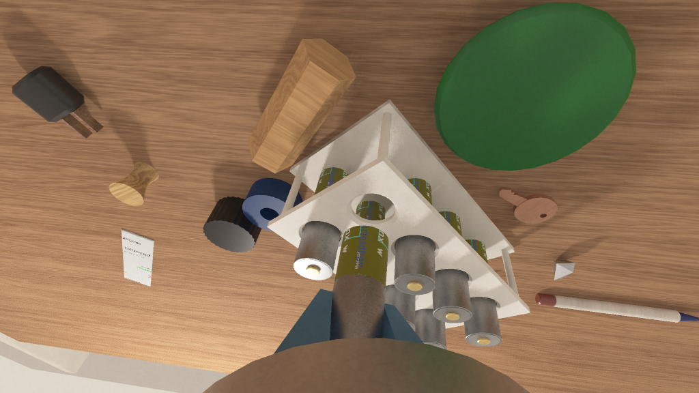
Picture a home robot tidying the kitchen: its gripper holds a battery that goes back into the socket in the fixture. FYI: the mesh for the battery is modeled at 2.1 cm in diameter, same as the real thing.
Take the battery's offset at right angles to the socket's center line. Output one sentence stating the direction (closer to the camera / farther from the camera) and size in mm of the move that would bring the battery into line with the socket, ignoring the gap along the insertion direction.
Move it 2.2 mm farther from the camera.

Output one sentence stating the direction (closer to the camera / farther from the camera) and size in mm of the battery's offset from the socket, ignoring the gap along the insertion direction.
The battery is 2.2 mm closer to the camera.

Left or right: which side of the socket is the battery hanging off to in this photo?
left

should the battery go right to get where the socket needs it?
yes

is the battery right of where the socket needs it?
no
